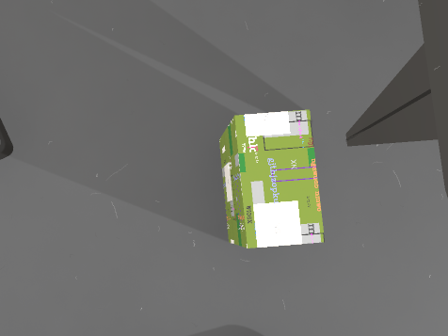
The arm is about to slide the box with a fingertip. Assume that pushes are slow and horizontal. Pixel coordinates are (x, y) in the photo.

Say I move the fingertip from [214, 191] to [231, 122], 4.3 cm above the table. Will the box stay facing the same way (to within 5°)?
No.
